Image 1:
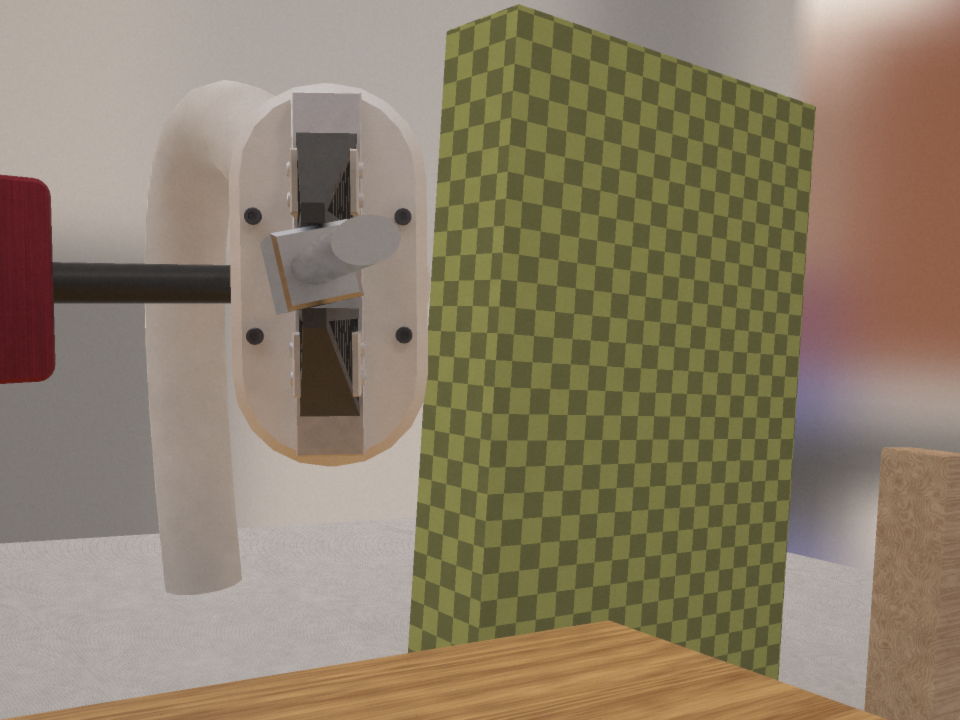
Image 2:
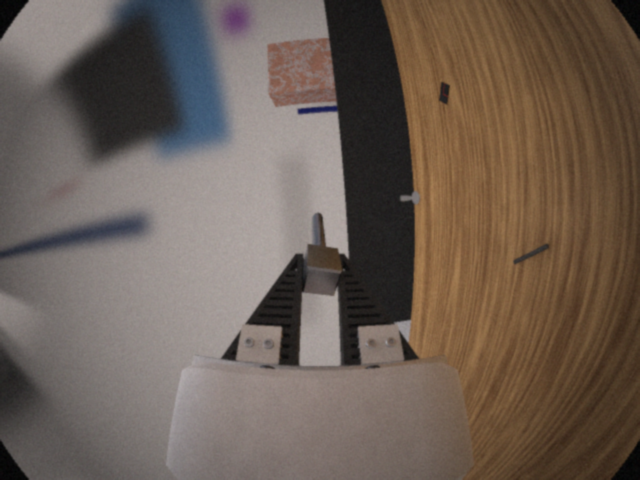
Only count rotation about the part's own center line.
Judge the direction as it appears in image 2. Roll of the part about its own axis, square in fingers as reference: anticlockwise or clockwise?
Clockwise
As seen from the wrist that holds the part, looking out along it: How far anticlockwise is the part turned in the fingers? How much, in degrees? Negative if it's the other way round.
-11.6
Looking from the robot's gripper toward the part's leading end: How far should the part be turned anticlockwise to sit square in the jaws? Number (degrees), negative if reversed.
+11.6
